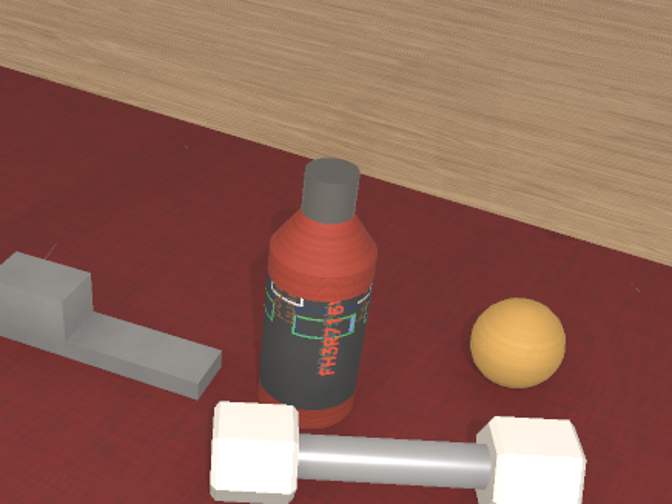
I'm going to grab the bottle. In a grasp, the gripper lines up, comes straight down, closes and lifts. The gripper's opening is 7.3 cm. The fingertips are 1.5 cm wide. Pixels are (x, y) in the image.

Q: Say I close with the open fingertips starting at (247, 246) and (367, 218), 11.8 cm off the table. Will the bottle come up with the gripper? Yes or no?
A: Yes
